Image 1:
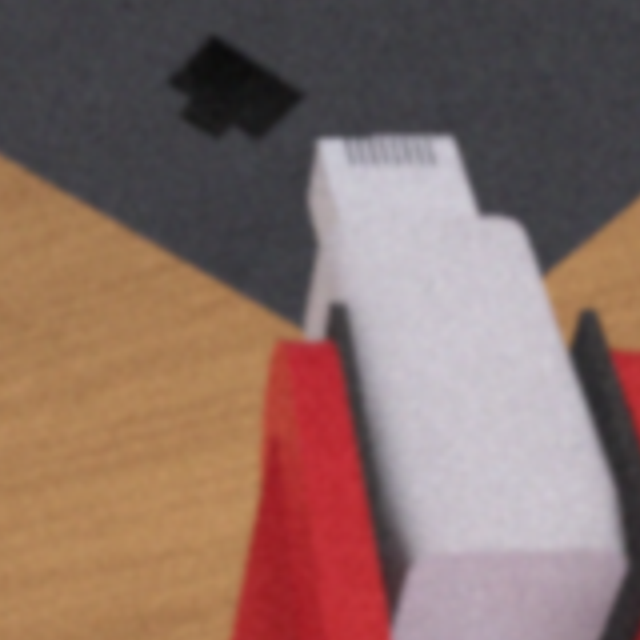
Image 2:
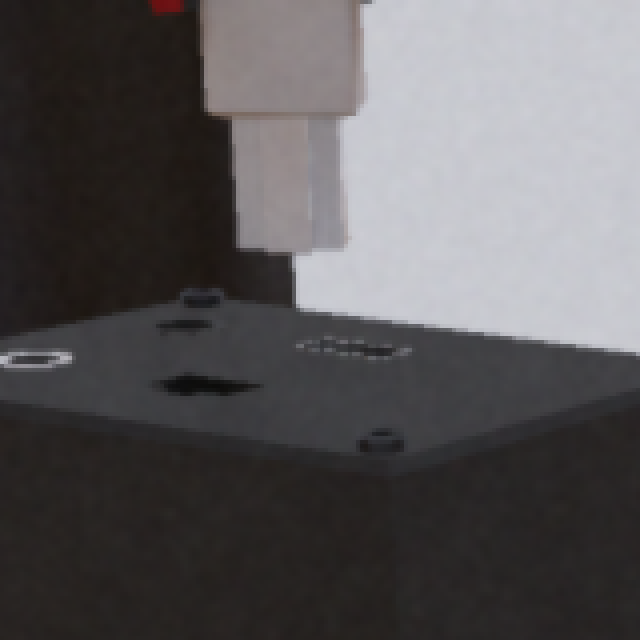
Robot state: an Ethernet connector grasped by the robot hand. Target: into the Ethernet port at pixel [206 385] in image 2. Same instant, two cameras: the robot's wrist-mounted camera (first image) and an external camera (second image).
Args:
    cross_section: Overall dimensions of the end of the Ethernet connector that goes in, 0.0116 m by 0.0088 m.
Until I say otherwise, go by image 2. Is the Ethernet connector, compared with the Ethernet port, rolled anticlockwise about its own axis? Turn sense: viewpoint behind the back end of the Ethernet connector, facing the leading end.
Yes

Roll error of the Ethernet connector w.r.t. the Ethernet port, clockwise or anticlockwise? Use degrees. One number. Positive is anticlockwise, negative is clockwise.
+36

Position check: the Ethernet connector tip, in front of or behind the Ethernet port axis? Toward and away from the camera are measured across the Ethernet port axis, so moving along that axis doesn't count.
Behind

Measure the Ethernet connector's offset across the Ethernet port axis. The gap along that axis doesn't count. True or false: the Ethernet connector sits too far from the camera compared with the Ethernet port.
True

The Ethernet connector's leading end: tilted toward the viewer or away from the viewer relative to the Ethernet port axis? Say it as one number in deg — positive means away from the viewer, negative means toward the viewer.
0
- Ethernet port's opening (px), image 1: [236, 89]
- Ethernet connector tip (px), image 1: [379, 167]
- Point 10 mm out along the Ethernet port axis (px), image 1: [249, 155]
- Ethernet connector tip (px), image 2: [294, 245]
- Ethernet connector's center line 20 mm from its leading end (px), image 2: [285, 63]
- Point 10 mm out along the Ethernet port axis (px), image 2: [200, 296]
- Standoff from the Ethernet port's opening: 15.2 mm
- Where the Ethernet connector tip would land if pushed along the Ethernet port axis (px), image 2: [302, 379]
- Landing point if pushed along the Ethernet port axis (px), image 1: [351, 65]

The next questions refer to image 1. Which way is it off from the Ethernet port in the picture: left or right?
Right
